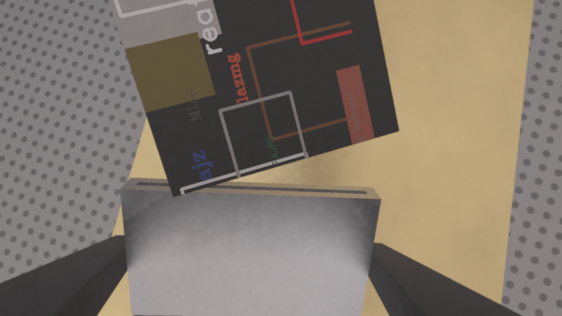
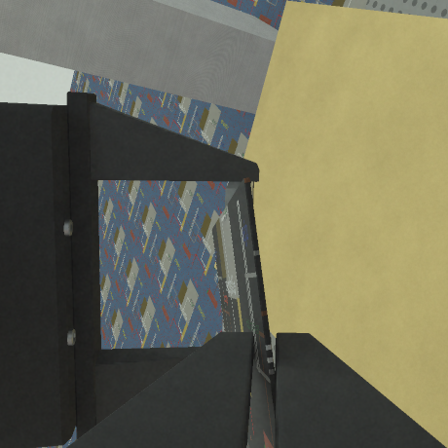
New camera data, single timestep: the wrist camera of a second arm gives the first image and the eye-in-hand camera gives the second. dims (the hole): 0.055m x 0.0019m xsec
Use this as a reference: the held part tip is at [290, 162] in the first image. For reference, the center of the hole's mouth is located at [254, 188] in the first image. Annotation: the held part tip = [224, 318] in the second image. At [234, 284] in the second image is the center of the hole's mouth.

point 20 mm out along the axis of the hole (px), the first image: [257, 105]
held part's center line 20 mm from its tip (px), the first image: [268, 75]
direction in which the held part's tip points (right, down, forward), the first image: [0.25, 0.95, 0.18]
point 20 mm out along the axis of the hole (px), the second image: [229, 307]
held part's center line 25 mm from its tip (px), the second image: [232, 324]
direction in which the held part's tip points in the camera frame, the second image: [-0.25, 0.13, 0.96]
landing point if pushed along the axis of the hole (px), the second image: [226, 309]
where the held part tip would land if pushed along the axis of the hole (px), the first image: [288, 193]

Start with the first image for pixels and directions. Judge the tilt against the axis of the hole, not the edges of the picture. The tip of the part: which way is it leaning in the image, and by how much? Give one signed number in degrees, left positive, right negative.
-18°

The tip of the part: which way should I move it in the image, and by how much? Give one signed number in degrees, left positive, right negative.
18°

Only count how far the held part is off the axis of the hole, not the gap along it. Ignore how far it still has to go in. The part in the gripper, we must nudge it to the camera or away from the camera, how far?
Away from the camera, 2.0 mm.

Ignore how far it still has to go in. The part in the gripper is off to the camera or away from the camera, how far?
To the camera, 2.0 mm.

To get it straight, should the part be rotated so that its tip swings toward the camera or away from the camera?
Away from the camera

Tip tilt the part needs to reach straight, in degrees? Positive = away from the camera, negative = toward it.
+8°

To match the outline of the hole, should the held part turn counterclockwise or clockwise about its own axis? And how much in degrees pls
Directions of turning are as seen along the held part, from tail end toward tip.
clockwise, 8°

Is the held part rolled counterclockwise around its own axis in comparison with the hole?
yes

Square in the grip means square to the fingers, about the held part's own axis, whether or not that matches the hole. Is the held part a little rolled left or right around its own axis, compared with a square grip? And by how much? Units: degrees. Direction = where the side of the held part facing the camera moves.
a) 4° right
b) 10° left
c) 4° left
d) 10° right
d

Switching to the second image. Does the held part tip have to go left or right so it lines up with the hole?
right

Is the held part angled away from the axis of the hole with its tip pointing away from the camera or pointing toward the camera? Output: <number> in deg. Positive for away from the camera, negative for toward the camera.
19
